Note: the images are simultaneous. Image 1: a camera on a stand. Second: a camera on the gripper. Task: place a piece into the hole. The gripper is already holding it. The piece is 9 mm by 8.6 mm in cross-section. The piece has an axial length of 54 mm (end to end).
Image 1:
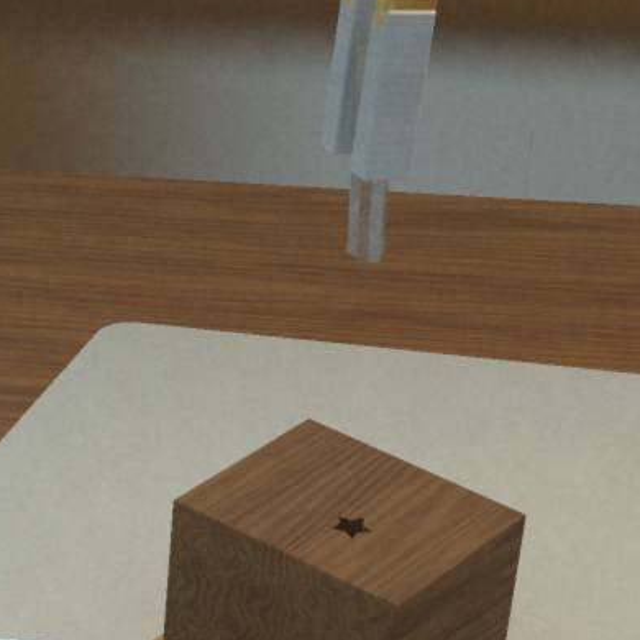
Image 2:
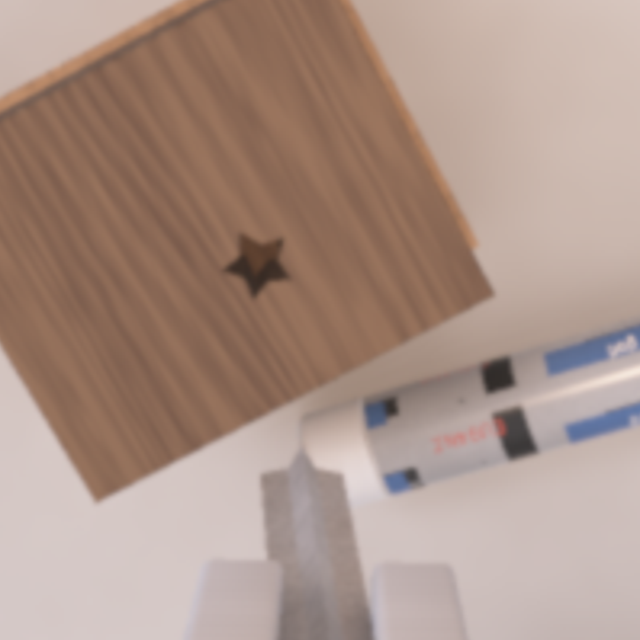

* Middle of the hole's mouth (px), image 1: (351,526)
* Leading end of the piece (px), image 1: (366,255)
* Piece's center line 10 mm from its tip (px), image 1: (368,218)
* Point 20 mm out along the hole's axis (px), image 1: (359,460)
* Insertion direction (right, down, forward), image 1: [-0.09, 0.83, 0.54]
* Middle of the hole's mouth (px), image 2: (258,264)
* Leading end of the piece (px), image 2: (301,485)
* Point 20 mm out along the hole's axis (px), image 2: (257,292)
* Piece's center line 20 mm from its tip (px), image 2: (312,569)
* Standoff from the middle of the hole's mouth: 0.0817 m
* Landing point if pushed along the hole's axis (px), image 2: (293,312)
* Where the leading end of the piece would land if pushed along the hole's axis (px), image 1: (333,542)

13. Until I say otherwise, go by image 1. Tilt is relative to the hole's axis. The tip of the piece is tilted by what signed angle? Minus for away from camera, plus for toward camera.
-4.3°

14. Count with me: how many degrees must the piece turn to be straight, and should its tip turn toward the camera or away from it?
4.3 degrees, toward the camera.

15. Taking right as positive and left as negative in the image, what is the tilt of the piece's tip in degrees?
3.0°

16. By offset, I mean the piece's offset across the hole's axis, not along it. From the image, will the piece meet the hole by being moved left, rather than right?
No

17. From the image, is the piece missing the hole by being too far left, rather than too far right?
Yes

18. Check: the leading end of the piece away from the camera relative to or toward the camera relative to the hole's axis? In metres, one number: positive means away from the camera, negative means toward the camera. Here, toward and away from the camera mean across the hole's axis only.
-0.0085

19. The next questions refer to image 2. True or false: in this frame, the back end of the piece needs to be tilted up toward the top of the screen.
True
